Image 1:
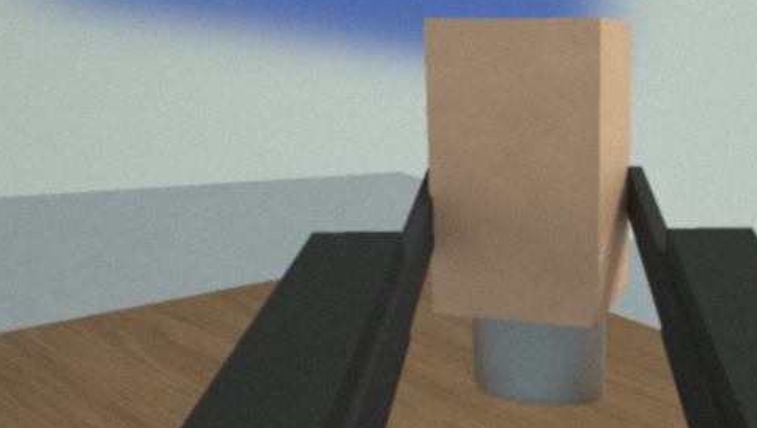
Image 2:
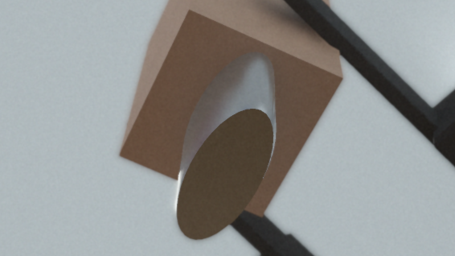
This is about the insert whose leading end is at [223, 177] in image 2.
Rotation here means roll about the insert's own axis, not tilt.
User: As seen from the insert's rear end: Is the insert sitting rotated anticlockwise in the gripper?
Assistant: no
